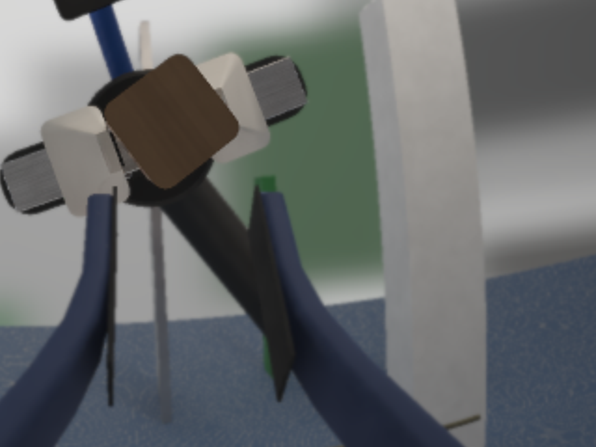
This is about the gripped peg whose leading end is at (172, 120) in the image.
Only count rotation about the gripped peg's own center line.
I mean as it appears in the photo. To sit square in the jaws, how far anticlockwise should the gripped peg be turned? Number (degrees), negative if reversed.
-17

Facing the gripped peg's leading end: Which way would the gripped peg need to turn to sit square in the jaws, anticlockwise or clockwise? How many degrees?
17° clockwise
